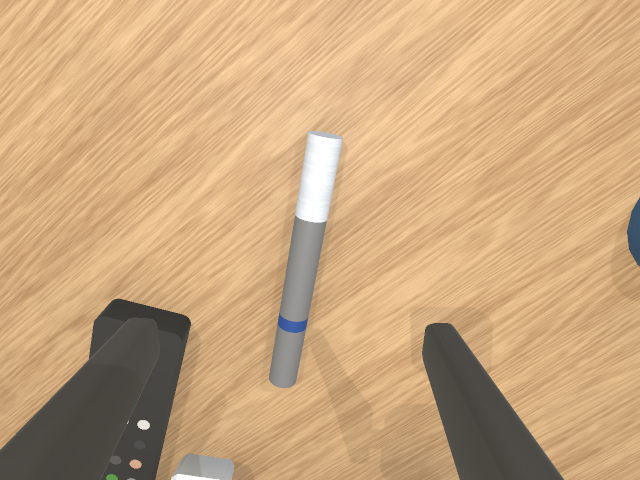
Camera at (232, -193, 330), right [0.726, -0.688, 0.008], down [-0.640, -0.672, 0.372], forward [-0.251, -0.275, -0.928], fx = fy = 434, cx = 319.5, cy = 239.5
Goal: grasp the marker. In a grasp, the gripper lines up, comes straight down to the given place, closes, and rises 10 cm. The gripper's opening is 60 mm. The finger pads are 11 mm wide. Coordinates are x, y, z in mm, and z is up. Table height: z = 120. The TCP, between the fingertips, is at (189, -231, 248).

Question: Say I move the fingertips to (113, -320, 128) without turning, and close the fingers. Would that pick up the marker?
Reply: No.

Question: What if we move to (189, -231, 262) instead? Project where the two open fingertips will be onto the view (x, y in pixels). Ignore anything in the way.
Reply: (133, 379) and (440, 383)

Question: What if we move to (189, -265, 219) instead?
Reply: (276, 349) and (469, 352)

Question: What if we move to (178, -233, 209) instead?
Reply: (184, 289) and (374, 292)
